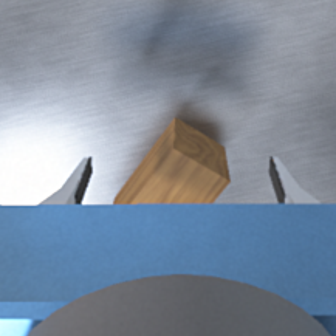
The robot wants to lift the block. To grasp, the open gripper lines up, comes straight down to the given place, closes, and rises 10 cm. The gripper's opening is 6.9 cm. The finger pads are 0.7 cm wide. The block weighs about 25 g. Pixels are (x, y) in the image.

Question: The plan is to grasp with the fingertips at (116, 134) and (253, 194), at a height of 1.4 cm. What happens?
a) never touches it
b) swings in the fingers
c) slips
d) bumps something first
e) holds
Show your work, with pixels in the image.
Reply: Way in: clear.
The fingers overlap it by 1.2 cm from their tips.
Width at the pads: 2.9 cm
Once gripped, the pads press on it about 5° from head-on.
Weight: about 25 g
Center of mass: (167, 190), 1.7 cm horizontally from the middle of where it's gripped
The pads can hold that.
Answer: e
